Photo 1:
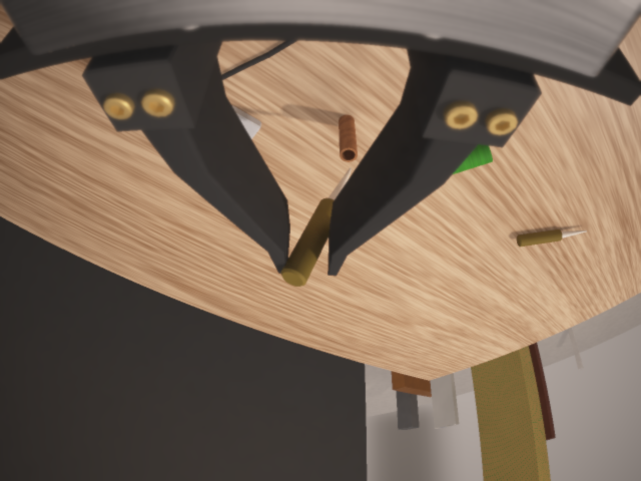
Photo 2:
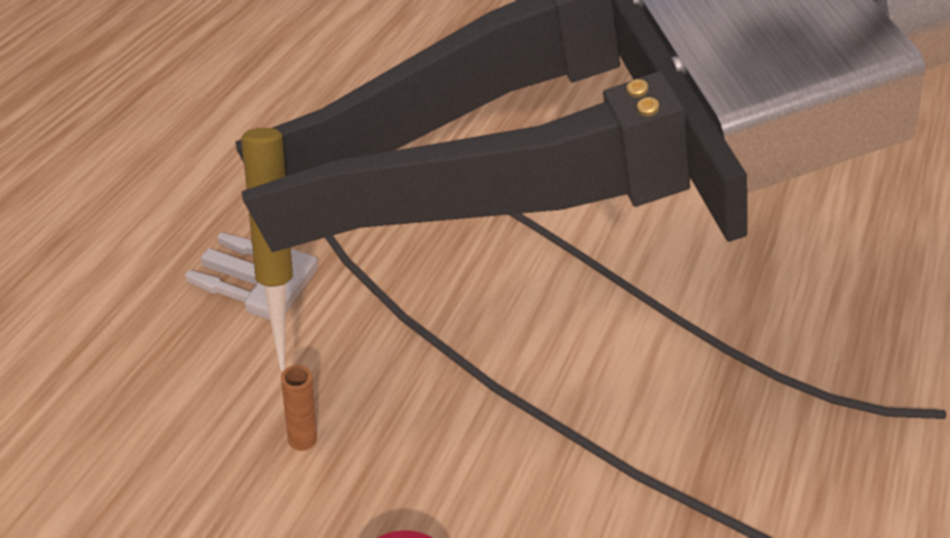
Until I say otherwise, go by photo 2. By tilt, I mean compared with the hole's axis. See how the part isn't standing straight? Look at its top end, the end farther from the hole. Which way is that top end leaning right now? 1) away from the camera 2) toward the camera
1
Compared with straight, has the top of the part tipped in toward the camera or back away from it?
It has tipped 20 degrees back away from the camera.
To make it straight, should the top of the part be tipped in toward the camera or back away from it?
It should be tipped 20 degrees in toward the camera.
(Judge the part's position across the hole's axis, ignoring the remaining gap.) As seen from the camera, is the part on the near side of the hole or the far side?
near
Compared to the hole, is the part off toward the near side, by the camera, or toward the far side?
Toward the near side, 1 mm.
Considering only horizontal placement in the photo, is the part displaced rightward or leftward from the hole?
It's displaced leftward.
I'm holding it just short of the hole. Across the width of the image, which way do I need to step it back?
To the right.
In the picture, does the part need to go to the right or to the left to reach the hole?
It needs to go to the right.
